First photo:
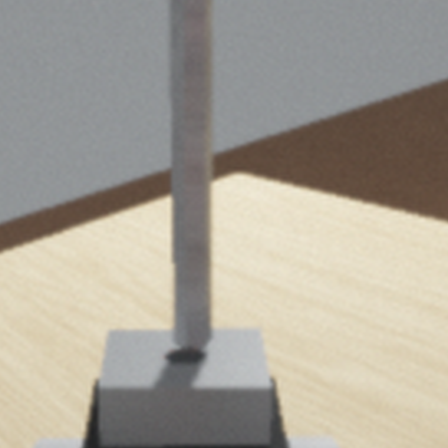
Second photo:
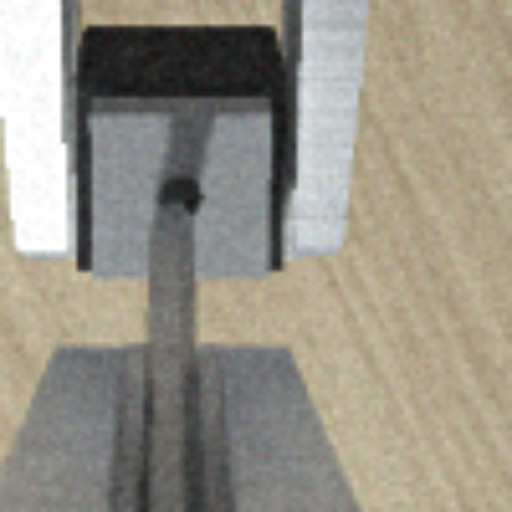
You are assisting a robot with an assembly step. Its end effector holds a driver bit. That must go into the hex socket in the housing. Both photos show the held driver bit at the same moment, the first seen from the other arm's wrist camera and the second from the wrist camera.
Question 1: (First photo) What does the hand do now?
Roll the driver bit 10 degrees clockwise, as seen from its tail end. Move the driver bit 0.7 mm left and 1.6 mm towards the camera. Then guide it straight in.
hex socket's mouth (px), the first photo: x=184, y=355
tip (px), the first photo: x=192, y=342
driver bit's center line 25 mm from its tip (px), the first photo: x=191, y=36
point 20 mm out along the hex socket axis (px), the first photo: x=182, y=112
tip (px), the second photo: x=171, y=220
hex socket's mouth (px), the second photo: x=180, y=197
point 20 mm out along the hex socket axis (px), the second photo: x=182, y=294
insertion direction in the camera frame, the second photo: [0.01, -0.32, 0.95]
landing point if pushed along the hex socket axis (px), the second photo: x=171, y=218
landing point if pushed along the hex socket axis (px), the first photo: x=192, y=348
